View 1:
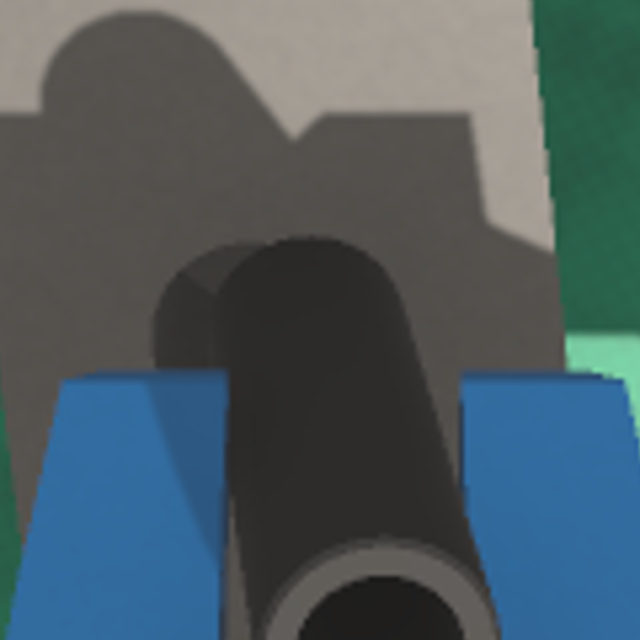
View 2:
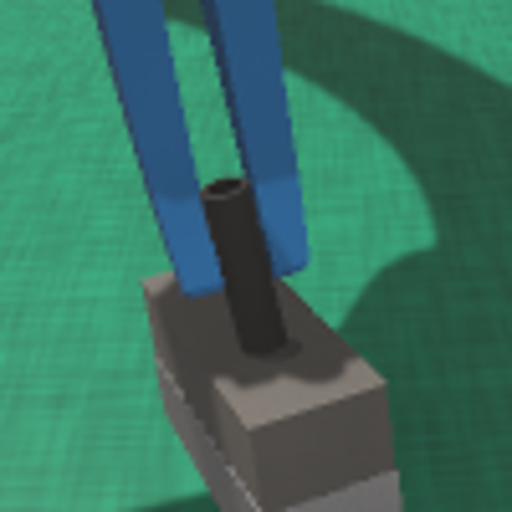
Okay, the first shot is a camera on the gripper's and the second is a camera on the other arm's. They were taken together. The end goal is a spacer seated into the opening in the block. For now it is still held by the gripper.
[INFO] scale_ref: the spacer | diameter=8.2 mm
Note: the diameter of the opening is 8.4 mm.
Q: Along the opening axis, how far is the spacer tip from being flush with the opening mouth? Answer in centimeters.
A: 0.26 cm
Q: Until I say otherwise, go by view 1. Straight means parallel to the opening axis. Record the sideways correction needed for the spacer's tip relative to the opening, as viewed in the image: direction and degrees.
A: Right, 5°
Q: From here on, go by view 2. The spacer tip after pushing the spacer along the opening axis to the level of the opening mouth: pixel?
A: x=266, y=356
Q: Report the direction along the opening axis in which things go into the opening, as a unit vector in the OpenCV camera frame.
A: [0.05, 0.90, 0.44]
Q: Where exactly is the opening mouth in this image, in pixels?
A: x=277, y=349
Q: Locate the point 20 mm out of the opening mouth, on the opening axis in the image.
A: x=261, y=242
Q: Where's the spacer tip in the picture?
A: x=264, y=342
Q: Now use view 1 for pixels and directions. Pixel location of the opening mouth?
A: x=251, y=338
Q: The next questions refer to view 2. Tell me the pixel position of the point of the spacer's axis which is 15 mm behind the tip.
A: x=243, y=264
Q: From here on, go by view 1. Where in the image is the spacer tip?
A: x=307, y=331
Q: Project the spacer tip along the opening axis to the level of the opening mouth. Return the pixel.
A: x=307, y=308
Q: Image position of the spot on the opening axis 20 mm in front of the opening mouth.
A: x=236, y=545
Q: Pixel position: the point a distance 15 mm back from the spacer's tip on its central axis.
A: x=341, y=483
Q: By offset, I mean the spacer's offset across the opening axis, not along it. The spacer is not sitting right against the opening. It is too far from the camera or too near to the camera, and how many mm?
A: Too near to the camera, by 1.4 mm.
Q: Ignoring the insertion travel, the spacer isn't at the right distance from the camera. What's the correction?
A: Move it farther from the camera.
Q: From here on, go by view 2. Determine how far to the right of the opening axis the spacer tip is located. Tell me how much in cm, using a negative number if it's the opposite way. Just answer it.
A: -0.21
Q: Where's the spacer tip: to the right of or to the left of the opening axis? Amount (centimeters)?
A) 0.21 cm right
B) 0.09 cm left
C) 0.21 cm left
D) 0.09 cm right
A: C
